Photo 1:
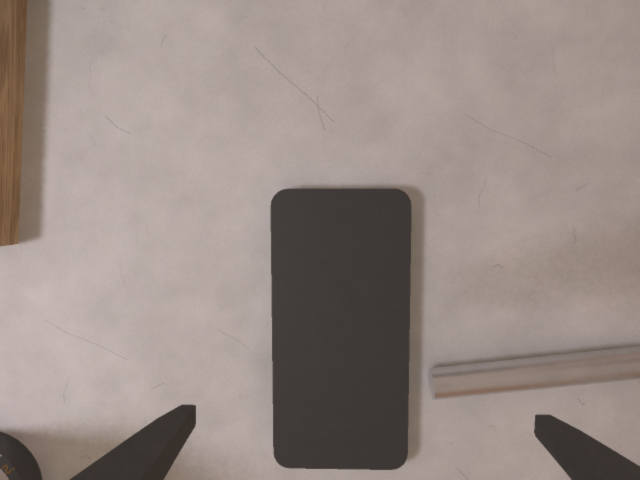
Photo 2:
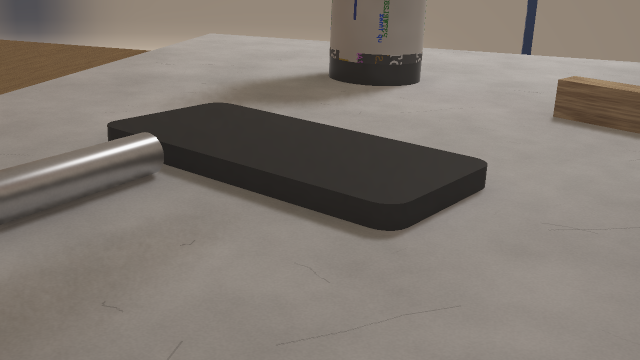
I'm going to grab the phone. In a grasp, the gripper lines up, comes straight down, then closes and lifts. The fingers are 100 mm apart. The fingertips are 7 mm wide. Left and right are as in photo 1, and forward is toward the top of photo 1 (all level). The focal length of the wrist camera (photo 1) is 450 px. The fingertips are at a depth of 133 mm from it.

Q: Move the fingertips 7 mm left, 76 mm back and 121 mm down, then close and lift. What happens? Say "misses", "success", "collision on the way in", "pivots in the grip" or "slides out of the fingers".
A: success

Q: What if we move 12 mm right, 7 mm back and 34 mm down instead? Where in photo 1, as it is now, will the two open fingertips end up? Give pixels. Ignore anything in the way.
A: (254, 390) and (524, 397)

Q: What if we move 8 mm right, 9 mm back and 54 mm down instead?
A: (254, 373) and (494, 379)

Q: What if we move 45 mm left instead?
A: (49, 412) and (381, 421)

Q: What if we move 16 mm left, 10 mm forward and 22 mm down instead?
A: (170, 356) and (460, 364)

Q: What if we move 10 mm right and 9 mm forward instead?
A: (229, 383) and (572, 393)
